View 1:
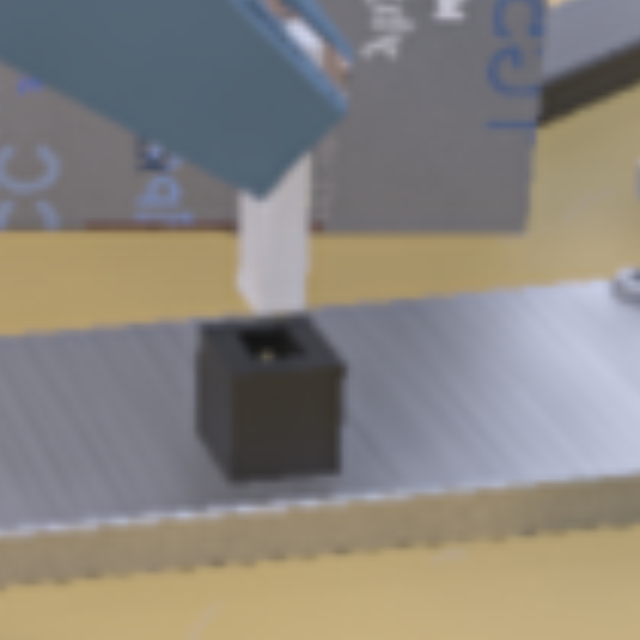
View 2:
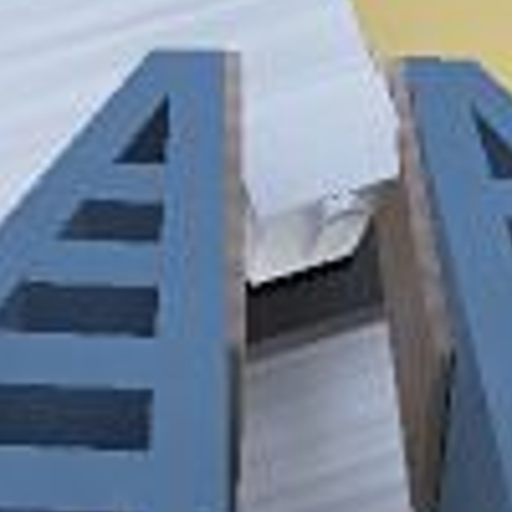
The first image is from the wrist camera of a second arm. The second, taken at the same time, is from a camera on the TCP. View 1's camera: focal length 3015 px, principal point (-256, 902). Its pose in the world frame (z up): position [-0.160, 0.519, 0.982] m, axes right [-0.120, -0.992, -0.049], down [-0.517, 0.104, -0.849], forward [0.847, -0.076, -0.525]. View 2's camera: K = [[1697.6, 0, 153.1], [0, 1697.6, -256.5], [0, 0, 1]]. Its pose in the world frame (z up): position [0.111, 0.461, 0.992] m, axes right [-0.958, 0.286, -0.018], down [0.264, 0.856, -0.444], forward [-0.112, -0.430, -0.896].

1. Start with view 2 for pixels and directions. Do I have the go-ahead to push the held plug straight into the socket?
Yes. It's lined up and straight, so push it straight in.
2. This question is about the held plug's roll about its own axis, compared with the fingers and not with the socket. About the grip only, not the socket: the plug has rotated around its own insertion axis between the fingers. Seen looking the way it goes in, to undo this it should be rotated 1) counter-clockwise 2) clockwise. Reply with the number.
2
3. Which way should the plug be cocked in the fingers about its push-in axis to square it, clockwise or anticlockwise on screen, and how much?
clockwise, 19°
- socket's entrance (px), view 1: (270, 343)
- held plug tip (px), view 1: (271, 300)
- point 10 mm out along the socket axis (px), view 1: (275, 239)
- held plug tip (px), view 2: (290, 234)
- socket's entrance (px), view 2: (288, 244)
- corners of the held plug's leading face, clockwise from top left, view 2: (228, 216), (331, 184), (354, 253), (249, 286)
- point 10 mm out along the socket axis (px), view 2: (297, 214)
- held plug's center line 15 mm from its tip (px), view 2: (307, 186)
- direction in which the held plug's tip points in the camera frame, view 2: [0.01, 0.44, 0.90]
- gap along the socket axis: 4.1 mm
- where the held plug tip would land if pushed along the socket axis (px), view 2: (287, 246)
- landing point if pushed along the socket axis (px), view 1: (269, 343)
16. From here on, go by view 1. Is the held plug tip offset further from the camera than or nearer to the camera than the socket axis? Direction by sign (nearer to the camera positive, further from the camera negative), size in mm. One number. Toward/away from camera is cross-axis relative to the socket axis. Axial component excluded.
-0.1
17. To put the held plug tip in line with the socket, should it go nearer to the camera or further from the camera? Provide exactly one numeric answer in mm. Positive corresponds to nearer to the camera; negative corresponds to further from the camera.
0.1
